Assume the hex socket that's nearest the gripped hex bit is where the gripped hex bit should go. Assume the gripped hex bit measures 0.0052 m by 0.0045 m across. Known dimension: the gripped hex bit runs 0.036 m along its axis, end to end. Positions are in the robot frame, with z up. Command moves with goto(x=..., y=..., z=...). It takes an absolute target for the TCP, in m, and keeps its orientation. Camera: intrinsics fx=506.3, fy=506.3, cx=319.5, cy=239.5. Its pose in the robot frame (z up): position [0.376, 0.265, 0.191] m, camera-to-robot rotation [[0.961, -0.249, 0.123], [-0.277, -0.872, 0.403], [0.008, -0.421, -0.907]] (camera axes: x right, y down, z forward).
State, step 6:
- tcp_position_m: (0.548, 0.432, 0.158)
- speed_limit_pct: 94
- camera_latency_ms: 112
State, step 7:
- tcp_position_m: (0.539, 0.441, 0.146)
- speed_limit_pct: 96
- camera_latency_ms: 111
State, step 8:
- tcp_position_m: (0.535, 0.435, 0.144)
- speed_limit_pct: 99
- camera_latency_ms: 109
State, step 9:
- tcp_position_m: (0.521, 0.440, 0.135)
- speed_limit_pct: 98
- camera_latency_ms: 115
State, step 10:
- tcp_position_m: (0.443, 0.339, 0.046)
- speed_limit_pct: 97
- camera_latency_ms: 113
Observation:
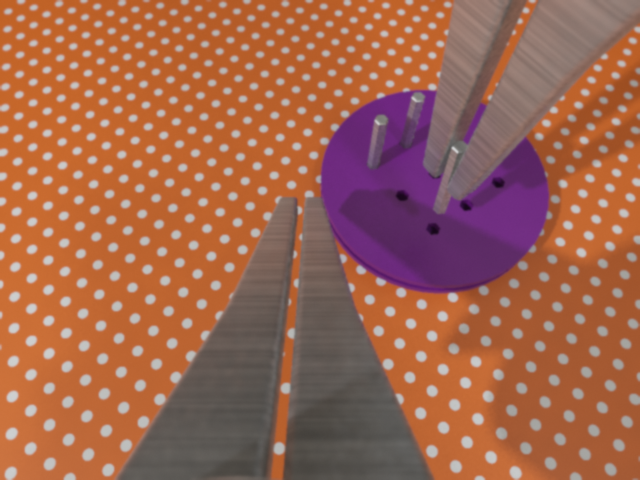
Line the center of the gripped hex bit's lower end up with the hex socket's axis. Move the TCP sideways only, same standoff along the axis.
goto(x=0.445, y=0.339, z=0.046)
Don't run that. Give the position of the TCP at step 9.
(0.521, 0.440, 0.135)
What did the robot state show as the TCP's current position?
(0.443, 0.339, 0.046)
